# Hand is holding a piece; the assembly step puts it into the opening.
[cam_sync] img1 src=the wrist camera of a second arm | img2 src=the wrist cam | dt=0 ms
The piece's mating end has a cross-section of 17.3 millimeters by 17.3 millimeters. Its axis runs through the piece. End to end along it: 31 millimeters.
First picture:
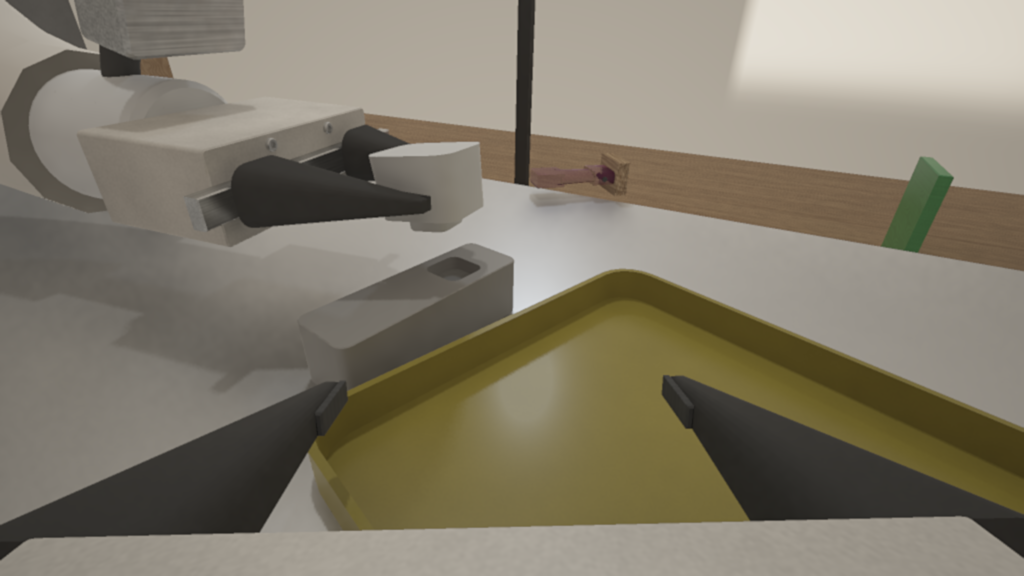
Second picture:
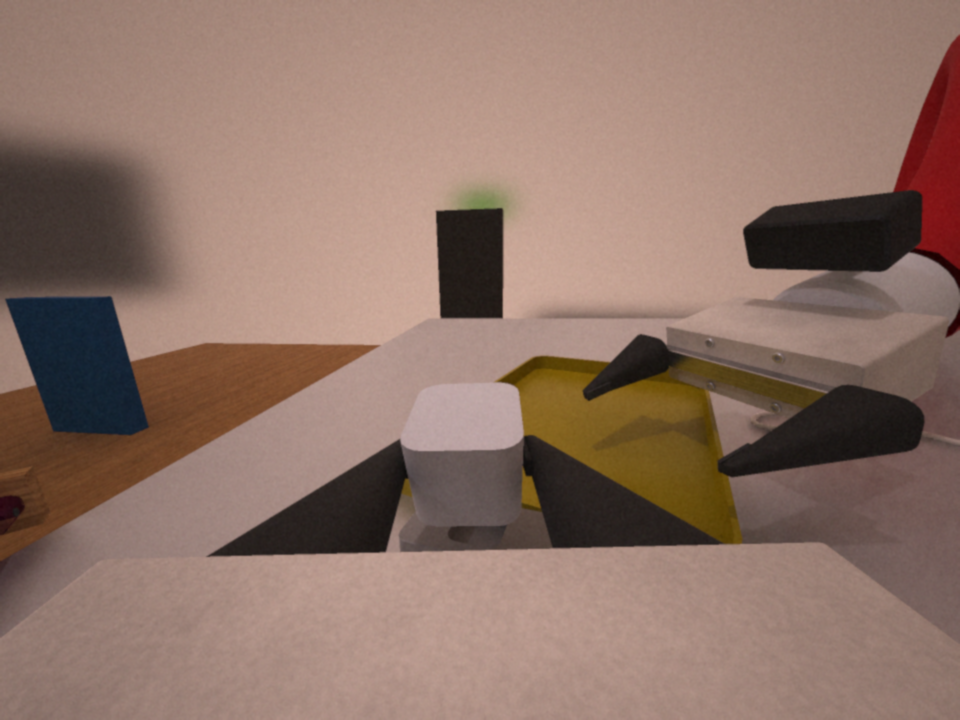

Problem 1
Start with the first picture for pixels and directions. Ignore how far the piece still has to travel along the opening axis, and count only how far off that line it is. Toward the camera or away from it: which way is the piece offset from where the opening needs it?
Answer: Away
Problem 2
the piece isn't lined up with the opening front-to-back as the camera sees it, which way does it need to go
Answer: forward, toward the camera
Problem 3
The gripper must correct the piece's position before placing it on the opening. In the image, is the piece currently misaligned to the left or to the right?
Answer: To the left
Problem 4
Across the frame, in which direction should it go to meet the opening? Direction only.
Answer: right
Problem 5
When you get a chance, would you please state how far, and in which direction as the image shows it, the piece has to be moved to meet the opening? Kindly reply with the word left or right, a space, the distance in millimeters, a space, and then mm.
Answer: right 5.8 mm
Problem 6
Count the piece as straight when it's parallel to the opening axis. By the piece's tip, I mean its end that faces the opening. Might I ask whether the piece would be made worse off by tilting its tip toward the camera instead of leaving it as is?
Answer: Yes
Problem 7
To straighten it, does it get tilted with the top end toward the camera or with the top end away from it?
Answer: Top toward
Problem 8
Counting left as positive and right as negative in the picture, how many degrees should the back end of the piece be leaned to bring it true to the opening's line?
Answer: -5°
